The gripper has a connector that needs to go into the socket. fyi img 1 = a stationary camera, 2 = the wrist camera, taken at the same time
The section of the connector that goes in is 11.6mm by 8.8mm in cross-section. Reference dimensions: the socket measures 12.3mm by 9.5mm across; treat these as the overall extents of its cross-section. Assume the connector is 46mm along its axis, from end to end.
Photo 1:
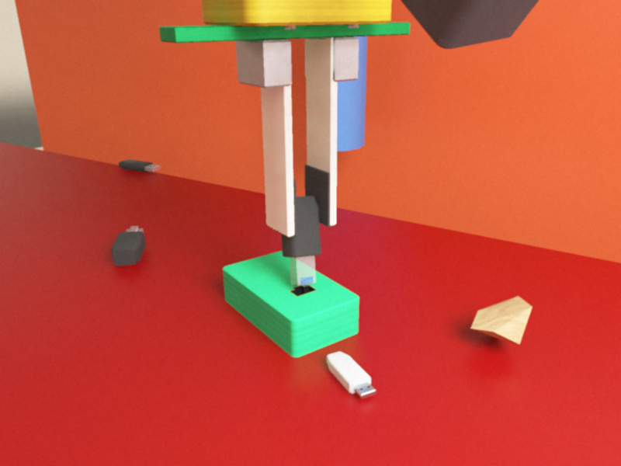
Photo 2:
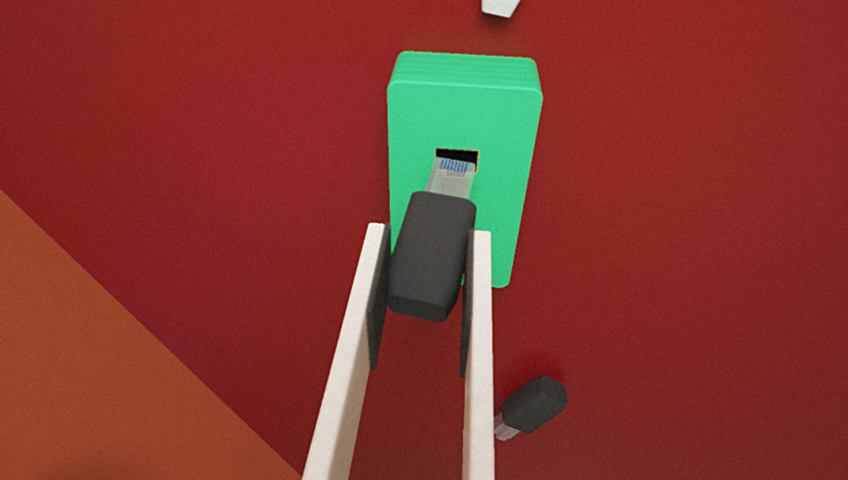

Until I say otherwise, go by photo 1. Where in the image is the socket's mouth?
(303, 290)
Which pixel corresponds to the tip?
(303, 284)
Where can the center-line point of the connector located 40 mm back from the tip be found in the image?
(299, 208)
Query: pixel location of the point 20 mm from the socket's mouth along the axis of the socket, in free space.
(302, 256)
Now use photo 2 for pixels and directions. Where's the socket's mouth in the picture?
(456, 160)
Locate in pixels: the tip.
(455, 167)
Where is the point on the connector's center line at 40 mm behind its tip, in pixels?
(422, 287)
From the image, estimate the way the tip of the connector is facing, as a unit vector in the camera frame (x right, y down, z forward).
[0.24, -0.83, 0.51]
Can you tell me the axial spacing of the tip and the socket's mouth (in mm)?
4 mm
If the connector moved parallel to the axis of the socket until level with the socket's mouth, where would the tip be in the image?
(455, 159)
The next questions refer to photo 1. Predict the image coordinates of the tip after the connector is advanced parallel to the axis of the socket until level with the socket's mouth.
(303, 290)
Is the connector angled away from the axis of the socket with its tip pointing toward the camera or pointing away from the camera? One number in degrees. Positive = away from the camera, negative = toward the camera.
-19.9
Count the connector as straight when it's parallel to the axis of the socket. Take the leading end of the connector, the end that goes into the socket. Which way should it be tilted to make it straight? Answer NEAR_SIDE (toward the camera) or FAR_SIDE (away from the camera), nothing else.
FAR_SIDE
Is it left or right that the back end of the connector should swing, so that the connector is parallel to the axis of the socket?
Right
